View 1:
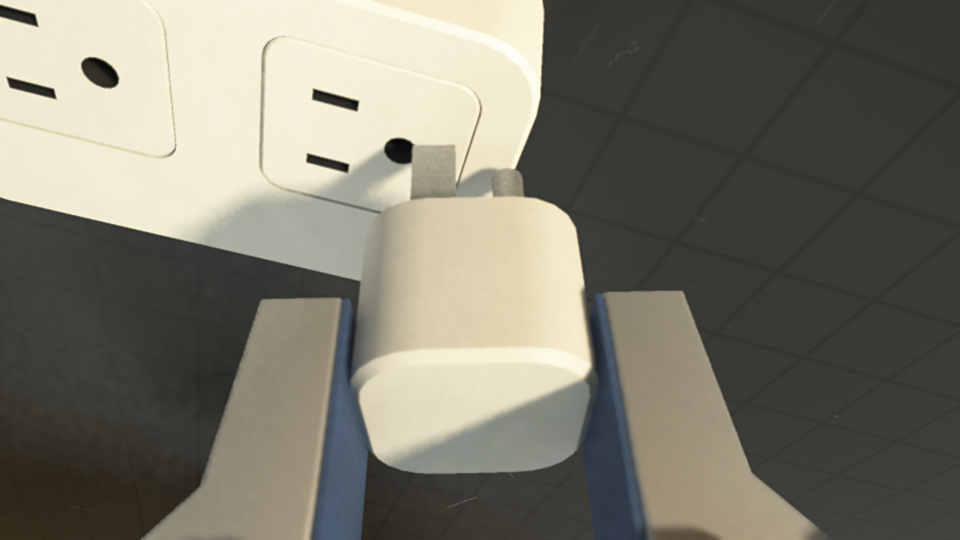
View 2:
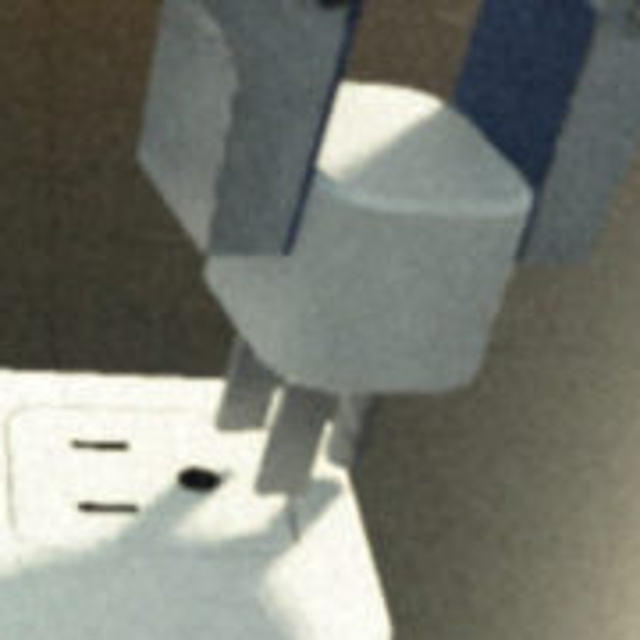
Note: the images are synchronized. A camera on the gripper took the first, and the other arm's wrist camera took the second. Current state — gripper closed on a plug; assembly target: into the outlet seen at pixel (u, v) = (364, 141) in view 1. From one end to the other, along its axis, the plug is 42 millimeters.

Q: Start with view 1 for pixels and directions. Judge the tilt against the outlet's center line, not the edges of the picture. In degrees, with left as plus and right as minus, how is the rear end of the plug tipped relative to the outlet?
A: -7°

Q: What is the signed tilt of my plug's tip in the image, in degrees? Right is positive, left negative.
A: -7°

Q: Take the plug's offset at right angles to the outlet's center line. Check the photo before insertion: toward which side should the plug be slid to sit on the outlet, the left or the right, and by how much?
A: The left, 17.2 mm

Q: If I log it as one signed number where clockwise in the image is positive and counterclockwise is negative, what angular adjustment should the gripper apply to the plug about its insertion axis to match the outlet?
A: 15°

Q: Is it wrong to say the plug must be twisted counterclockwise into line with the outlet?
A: Yes

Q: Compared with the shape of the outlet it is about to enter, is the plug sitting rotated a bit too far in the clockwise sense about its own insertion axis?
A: No
